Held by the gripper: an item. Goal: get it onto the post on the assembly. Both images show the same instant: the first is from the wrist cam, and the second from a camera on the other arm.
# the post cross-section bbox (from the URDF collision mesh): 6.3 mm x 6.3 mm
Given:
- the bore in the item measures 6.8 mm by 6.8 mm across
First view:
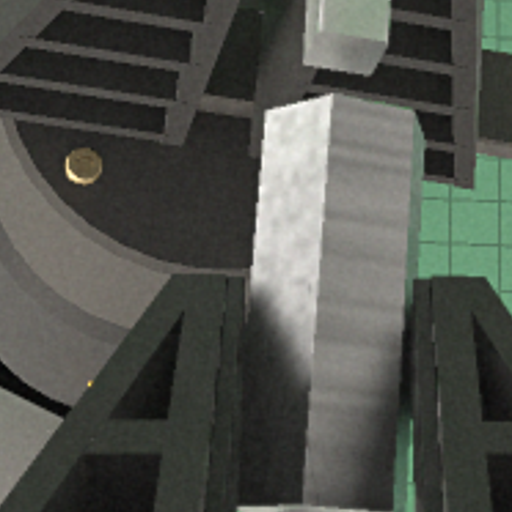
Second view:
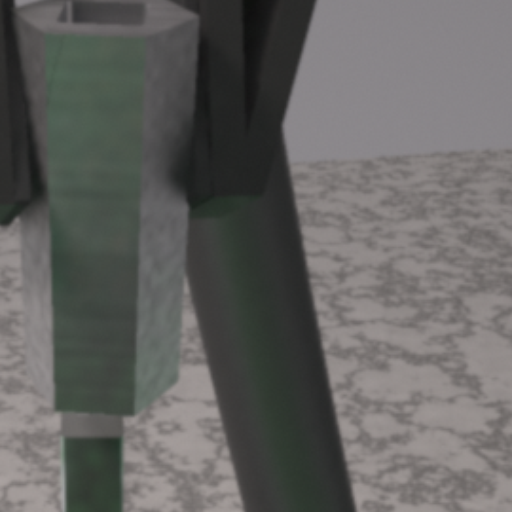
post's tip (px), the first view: (345,53)
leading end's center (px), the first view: (347,122)
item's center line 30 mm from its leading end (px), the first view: (323,467)
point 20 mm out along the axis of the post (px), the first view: (334,264)
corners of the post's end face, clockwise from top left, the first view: (318,30), (389,42), (370,75), (301,64)
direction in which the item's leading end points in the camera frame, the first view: [0.05, -0.94, 0.33]
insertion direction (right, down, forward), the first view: [0.03, -0.89, 0.45]
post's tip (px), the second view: (92,421)
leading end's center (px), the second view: (101,379)
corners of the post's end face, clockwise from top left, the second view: (61,407), (123,407), (124,436), (59,436)
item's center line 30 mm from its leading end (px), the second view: (103,62)
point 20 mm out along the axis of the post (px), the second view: (90,228)
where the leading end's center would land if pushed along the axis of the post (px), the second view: (102,431)
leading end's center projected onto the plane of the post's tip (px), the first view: (350,66)

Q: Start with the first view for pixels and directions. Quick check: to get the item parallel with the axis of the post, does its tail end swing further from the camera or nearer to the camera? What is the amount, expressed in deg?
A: nearer, 7°

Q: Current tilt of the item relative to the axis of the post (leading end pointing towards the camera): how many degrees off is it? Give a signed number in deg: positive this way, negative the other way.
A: +7

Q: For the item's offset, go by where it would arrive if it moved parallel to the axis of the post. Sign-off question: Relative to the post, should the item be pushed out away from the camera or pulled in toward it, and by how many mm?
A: In toward the camera, 2.2 mm

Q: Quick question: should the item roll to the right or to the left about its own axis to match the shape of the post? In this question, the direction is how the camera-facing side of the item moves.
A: left

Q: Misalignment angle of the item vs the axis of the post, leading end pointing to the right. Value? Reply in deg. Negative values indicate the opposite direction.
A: +1

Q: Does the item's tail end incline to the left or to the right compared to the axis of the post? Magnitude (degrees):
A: left, 1°
